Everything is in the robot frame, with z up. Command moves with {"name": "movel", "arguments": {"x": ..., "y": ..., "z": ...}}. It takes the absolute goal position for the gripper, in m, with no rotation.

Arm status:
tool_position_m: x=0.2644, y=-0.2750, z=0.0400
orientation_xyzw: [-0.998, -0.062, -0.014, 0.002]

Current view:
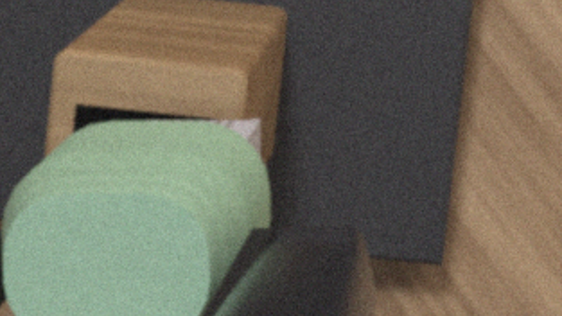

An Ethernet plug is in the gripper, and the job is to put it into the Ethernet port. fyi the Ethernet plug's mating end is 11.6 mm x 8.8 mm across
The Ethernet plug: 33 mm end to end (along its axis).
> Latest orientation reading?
[-0.998, -0.062, -0.014, 0.002]
